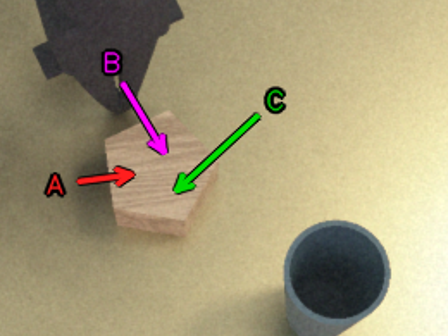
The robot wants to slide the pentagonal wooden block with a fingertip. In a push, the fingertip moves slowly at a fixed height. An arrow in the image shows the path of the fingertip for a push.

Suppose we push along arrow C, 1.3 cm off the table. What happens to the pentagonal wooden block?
It slides, and turns clockwise by about 30° (seen from above).
